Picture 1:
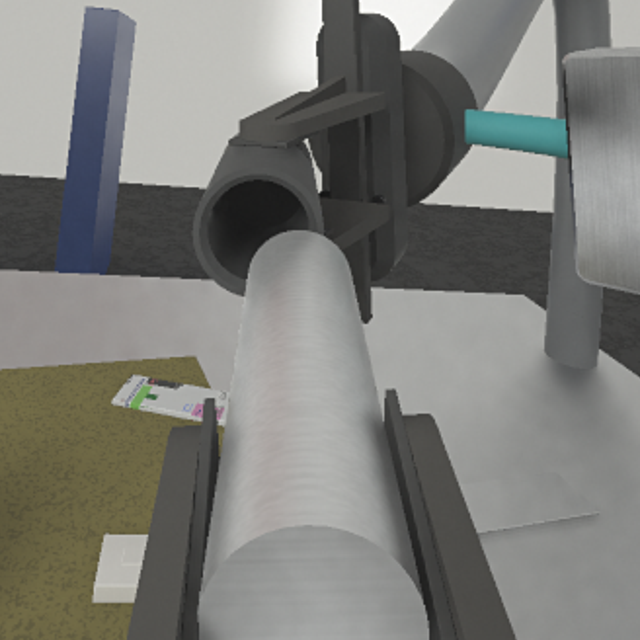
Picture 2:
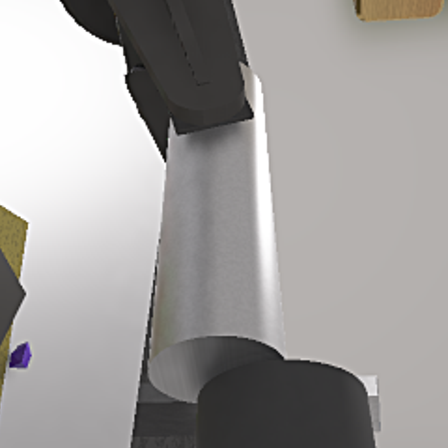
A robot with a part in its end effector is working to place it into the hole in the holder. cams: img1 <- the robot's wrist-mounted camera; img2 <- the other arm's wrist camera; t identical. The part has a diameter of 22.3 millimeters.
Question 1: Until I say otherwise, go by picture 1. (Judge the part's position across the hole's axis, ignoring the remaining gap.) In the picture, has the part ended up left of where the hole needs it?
No
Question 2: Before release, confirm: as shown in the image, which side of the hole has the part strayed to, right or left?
Right
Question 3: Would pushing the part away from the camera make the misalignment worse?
Yes
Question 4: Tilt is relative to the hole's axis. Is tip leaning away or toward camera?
toward
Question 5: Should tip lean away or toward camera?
away
